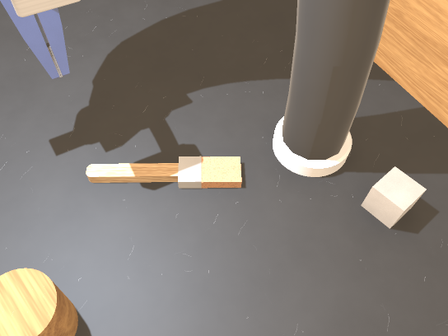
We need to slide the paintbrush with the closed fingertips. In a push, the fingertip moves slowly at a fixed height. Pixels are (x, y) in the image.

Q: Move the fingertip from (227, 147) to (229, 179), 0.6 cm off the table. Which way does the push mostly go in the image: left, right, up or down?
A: down

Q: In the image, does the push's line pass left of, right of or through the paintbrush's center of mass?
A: Right of it

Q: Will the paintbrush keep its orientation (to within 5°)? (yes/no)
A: no
